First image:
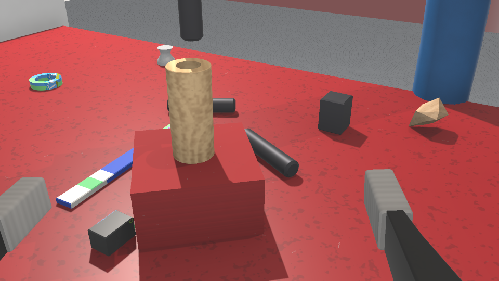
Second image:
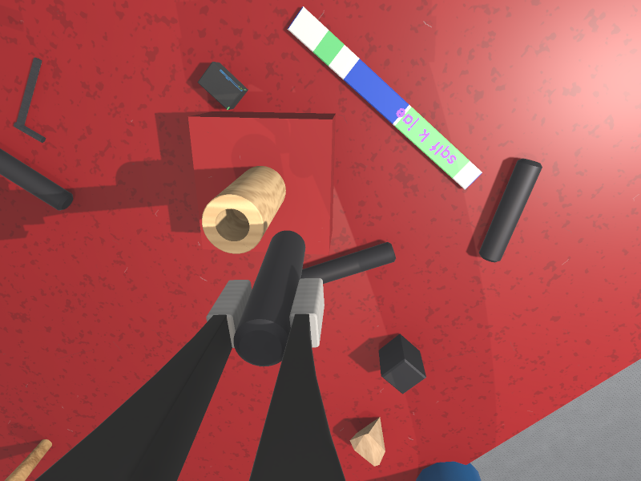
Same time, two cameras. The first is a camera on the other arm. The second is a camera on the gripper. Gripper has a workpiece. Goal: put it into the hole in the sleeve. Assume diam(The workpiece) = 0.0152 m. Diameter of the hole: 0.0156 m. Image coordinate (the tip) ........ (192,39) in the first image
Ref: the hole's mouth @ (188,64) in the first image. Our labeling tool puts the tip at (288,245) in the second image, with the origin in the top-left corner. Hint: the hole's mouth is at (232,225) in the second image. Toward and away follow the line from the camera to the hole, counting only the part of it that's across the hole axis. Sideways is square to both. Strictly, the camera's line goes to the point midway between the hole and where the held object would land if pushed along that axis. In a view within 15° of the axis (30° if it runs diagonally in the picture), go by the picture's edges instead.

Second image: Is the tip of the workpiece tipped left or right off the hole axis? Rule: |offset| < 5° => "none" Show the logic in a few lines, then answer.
Tip at (288,245)
50 mm back along its center line: (271,306)
If it were straight, that would be at (263,307)
The difference has a component of 6.4 px right
At about 3.21 px/mm, that's 6.4 / 3.21 = 2.0 mm
Its rear end leans asin(2.0 / 50) = 2° that way, so its tip points left
Answer: none
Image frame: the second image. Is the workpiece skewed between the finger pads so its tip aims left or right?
Left
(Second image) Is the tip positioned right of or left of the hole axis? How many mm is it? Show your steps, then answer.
Tip at (288,245), hole at (232,225)
Gap along the axis ≈ 8.5 mm
Pushed straight in, it lands at (291,238)
Its miss has a component of 56.8 px right
Scale that way ≈ 2.26 px/mm
Offset = 56.8 / 2.26 = 25.1 mm
Answer: Right, 25.1 mm
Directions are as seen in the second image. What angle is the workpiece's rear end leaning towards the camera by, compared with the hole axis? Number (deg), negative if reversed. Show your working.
Tip at (288,245)
50 mm back along its center line: (271,306)
If it were straight, that would be at (263,307)
The difference has a component of 4.7 px closer to the camera
At about 2.77 px/mm, that's 4.7 / 2.77 = 1.7 mm
Its rear end leans asin(1.7 / 50) = 2° that way, so its tip points farther from the camera
Answer: 2
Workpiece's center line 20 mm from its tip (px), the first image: (190,8)
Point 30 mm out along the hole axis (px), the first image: (185,15)
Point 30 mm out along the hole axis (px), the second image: (209,252)
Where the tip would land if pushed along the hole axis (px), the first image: (192,51)
